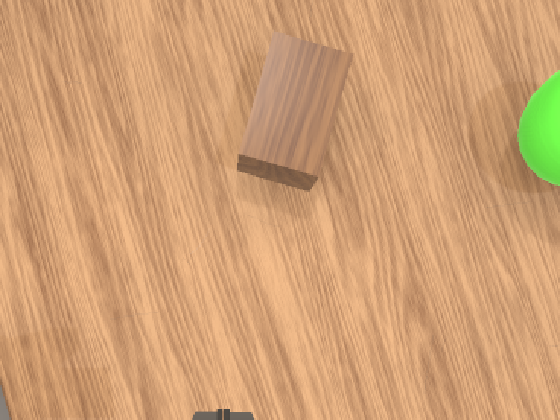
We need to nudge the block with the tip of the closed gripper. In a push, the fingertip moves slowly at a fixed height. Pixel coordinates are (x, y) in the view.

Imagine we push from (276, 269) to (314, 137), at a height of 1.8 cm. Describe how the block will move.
It slides, and turns counterclockwise by about 20° (seen from above).

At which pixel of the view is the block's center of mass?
(292, 115)

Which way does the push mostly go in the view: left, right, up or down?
up
